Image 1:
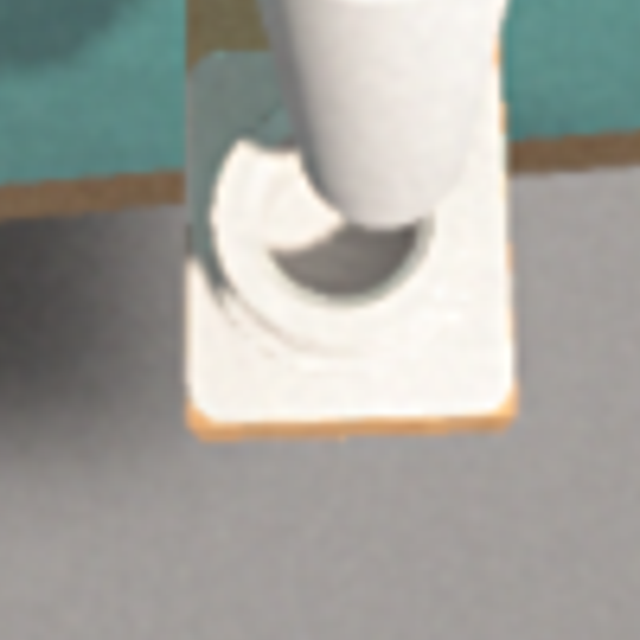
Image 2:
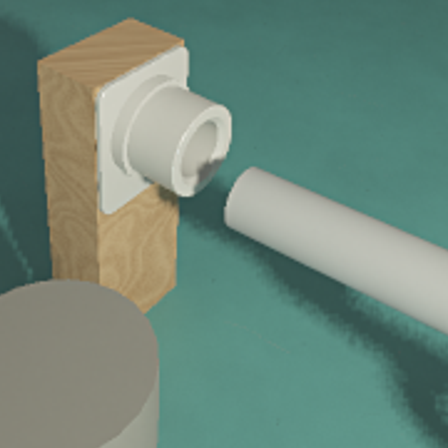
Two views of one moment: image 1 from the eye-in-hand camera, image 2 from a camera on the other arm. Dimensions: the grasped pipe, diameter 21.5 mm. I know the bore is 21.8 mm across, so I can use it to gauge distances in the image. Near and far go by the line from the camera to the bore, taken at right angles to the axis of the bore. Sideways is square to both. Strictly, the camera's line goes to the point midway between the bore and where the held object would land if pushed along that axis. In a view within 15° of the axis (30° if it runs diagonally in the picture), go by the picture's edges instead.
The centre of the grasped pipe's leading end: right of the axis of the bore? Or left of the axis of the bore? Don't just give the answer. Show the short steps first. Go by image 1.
Tip at [382, 141], bore at [339, 214]
Gap along the axis ≈ 21.7 mm
Pushed straight in, it lands at [383, 176]
Its miss has a component of 43.3 px right
Scale that way ≈ 7.47 px/mm
Offset = 43.3 / 7.47 = 5.8 mm
Final answer: Right

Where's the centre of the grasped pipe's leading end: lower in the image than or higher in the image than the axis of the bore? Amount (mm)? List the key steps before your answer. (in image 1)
Tip at [382, 141], bore at [339, 214]
Gap along the axis ≈ 21.7 mm
Pushed straight in, it lands at [383, 176]
Its miss has a component of 37.6 px up in the image
Scale that way ≈ 7.35 px/mm
Offset = 37.6 / 7.35 = 5.1 mm
Final answer: 5.1 mm higher

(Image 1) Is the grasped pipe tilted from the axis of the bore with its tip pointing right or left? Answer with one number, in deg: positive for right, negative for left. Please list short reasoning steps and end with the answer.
Tip at [382, 141]
50 mm back along its center line: [382, 61]
If it were straight, that would be at [381, 35]
The difference has a component of 1.2 px right
At about 9.81 px/mm, that's 1.2 / 9.81 = 0.1 mm
Its back end leans asin(0.1 / 50) = 0° that way
Final answer: 0

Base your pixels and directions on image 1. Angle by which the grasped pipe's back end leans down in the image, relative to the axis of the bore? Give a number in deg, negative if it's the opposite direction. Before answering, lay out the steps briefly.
Tip at [382, 141]
50 mm back along its center line: [382, 61]
If it were straight, that would be at [381, 35]
The difference has a component of 26.1 px down in the image
At about 9.47 px/mm, that's 26.1 / 9.47 = 2.8 mm
Its back end leans asin(2.8 / 50) = 3° that way, so its tip points up in the image
Final answer: 3
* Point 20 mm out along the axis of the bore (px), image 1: [336, 184]
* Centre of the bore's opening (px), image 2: [203, 151]
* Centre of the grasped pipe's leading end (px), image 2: [244, 197]
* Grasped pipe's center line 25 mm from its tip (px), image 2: [309, 228]
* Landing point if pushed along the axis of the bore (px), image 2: [192, 171]
